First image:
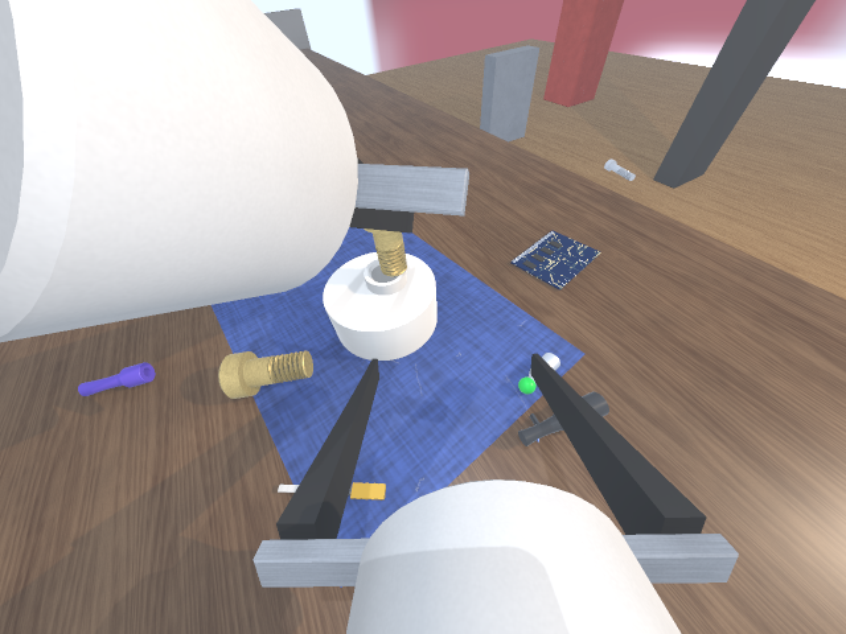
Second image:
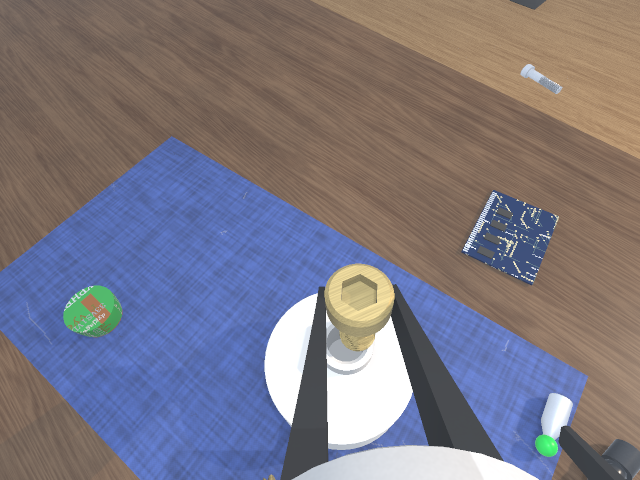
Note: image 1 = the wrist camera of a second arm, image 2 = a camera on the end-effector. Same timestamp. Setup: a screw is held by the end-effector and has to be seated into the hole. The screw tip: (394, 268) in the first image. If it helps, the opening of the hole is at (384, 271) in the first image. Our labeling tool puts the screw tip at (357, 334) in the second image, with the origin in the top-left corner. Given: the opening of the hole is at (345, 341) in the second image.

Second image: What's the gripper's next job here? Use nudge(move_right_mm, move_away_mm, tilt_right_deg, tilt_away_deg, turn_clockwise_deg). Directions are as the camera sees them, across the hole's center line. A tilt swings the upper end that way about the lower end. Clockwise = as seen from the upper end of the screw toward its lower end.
nudge(-5.8, -4.5, 2, -1, 0)
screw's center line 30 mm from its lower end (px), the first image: (387, 233)
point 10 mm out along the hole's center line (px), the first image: (382, 260)
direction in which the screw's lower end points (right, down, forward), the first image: [0.09, 0.66, 0.75]
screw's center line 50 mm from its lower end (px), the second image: (359, 295)
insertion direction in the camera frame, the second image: [0.04, 0.54, 0.84]
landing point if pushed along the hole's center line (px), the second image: (357, 334)
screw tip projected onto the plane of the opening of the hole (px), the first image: (394, 268)
